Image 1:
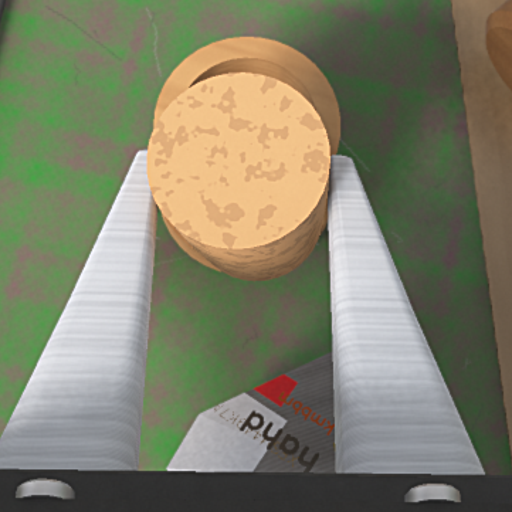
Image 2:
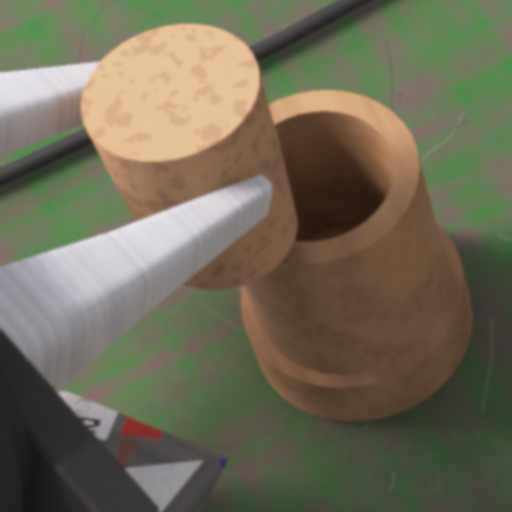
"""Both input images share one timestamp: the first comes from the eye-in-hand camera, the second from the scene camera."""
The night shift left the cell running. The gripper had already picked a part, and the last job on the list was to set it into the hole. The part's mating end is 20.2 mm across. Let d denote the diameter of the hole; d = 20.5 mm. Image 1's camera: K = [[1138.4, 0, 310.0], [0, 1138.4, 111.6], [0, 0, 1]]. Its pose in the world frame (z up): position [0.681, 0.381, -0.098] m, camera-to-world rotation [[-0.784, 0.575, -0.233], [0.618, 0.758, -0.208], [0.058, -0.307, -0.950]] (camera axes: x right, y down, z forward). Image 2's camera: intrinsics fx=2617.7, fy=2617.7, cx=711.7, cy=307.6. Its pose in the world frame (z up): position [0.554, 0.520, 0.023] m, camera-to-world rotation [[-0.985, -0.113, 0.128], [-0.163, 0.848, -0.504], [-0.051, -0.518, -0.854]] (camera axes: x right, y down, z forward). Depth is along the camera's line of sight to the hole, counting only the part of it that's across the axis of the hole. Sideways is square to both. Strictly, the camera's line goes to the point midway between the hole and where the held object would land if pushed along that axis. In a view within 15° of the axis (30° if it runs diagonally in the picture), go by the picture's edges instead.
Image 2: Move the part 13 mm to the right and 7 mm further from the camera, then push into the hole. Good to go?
No. Tilt the part's tail end 6° nearer to the camera, pivoting on its bottom. Then make that move, and slide it straight in.
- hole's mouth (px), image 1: [247, 123]
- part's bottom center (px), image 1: [257, 216]
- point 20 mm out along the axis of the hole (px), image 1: [248, 77]
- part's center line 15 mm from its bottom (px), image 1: [247, 187]
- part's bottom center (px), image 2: [227, 233]
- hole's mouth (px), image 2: [315, 175]
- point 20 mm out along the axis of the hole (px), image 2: [285, 84]
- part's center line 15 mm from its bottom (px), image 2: [196, 158]
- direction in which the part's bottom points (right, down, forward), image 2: [0.10, 0.59, 0.80]
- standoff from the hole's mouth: 4 mm
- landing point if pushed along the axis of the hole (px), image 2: [233, 249]
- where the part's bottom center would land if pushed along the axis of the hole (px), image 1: [257, 222]
